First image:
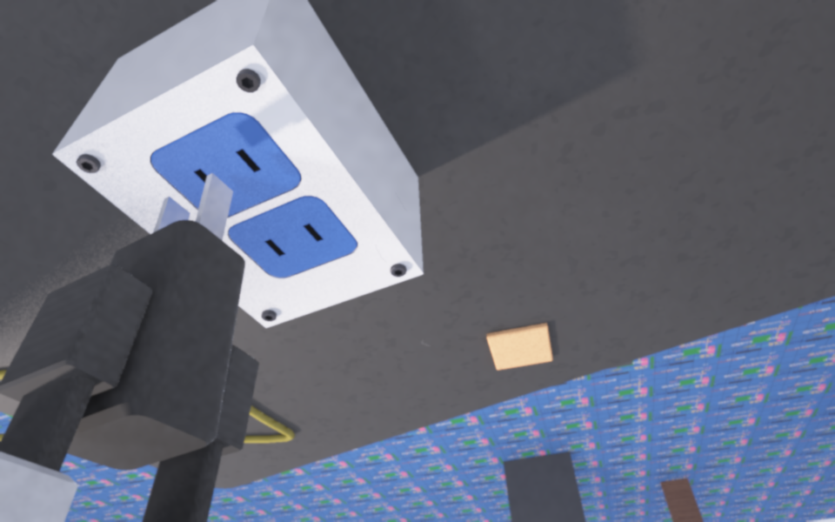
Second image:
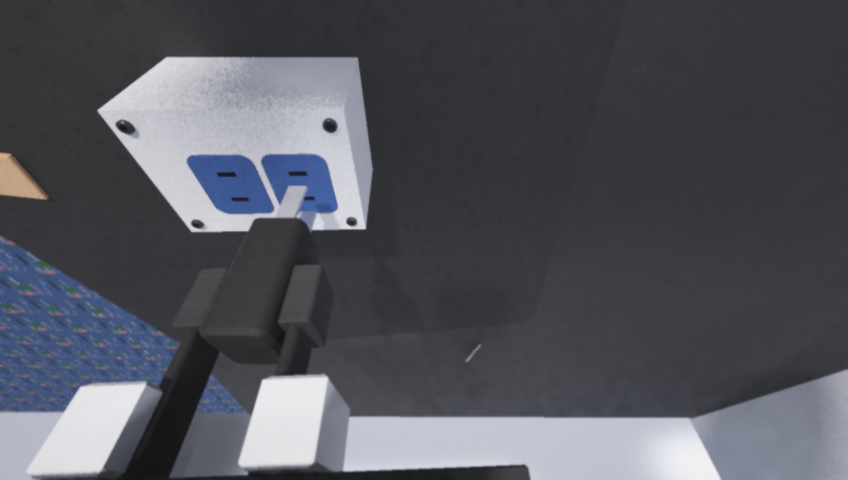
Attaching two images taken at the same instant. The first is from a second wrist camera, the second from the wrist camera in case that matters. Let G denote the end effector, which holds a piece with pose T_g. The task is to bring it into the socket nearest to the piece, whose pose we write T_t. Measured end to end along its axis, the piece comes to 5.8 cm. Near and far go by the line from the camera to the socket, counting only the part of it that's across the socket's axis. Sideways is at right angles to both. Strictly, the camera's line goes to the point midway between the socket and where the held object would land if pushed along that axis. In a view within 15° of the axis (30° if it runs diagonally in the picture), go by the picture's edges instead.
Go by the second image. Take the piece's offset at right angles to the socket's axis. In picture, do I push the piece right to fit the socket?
No

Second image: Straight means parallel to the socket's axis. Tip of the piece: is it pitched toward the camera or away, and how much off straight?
Toward, 2°

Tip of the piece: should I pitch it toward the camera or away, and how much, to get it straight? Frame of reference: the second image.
Away, 2°

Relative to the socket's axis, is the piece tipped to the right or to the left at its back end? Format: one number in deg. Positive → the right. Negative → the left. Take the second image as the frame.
-2

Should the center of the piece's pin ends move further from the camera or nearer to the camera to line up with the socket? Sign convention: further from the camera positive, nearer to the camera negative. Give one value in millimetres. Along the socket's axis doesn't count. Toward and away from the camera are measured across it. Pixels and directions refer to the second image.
4

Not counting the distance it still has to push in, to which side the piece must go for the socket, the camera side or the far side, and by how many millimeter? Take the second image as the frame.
To the far side, 4 mm.

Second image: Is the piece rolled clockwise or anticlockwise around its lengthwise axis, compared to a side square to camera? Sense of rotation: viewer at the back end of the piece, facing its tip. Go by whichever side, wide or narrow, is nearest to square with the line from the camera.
Anticlockwise

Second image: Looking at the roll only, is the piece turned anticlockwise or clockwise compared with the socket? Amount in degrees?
Anticlockwise, 2°

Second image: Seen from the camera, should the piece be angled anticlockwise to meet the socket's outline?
No
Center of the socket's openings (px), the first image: [227, 170]
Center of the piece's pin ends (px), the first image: [198, 193]
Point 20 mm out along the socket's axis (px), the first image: [208, 228]
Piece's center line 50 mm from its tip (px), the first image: [142, 400]
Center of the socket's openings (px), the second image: [302, 186]
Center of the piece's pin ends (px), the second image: [303, 200]
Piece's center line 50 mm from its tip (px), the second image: [257, 324]
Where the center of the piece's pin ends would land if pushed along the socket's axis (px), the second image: [309, 181]
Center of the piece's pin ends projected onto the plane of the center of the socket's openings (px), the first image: [209, 164]

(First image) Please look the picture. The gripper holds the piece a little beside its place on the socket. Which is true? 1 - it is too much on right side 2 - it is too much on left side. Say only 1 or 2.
2

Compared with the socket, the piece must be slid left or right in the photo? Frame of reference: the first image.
Right
